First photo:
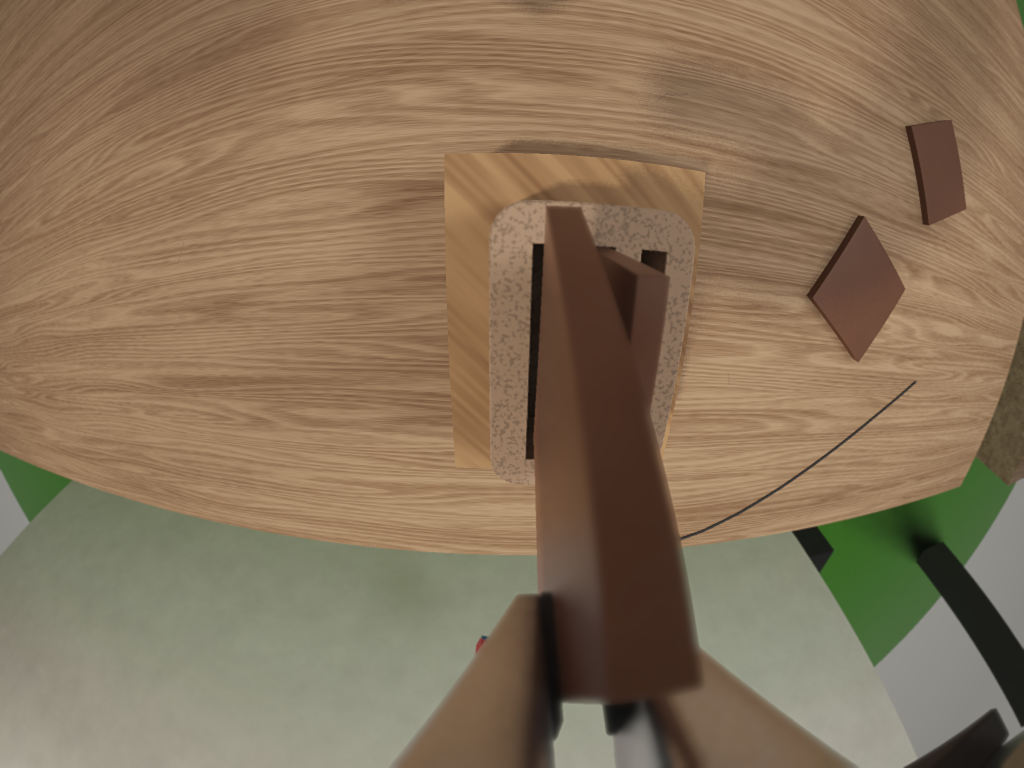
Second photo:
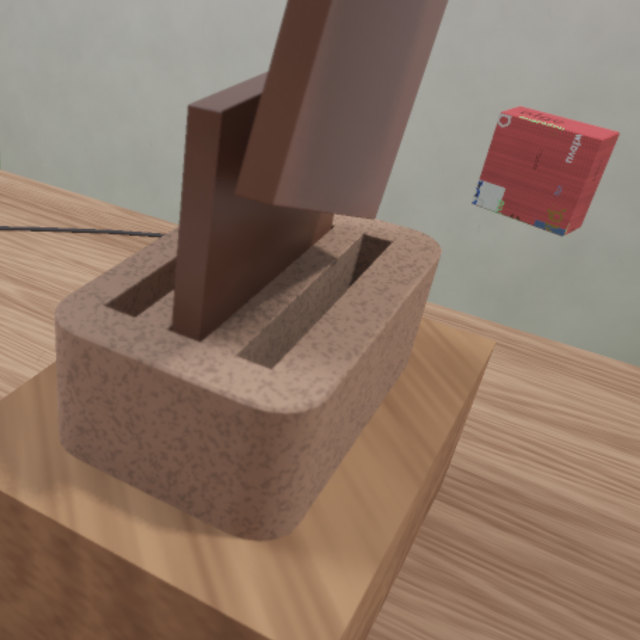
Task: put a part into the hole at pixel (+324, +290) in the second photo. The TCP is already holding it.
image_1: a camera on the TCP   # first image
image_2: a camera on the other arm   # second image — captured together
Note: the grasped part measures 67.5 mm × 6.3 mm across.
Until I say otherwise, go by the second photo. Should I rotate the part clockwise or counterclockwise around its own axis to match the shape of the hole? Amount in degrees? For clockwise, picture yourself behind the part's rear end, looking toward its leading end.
1° clockwise
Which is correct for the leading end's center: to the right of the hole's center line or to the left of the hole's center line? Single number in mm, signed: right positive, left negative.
-4.3
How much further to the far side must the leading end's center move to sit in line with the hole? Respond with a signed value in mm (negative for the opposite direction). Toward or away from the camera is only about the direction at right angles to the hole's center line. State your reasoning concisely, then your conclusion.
The second photo: leading end at (318,209), hole at (324,290)
The first photo: leading end at (552,346), hole at (542,362)
Let g be the gap along the axis, d the offset away from the second photo's camera, and s the offset to the right in the second photo
s ≈ -4.3 mm
In the second photo it looks 14.5 mm out along the axis: 0.89 g + 0.46 d + 0.01 s = 14.5
In the first photo it looks -3.2 mm out along the axis: 0.38 g + 0.92 d + 0.09 s = -3.2
Solving: g = 22.8 mm, d = -12.5 mm
Answer: 12.5
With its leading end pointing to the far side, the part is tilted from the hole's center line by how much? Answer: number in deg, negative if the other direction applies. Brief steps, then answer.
If it were straight, the part would be seen about 68° from end-on
It's seen about 88° from end-on
Its rear end leans 88 - 68 = 20° to the far side, so its leading end points to the near side
Answer: -20
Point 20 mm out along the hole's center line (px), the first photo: (547,392)
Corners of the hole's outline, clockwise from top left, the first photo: (532,243), (560,244), (548,459), (525,459)
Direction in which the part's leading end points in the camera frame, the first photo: [0.01, -0.72, 0.70]
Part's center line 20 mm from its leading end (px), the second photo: (353,98)
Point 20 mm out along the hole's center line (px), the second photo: (343,202)
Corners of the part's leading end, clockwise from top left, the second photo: (234,195), (348,212), (375,219), (272,205)
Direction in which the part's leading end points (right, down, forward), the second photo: [-0.24, 0.92, 0.31]
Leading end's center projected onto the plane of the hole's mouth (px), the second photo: (298,314)
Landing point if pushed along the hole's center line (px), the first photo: (545,319)
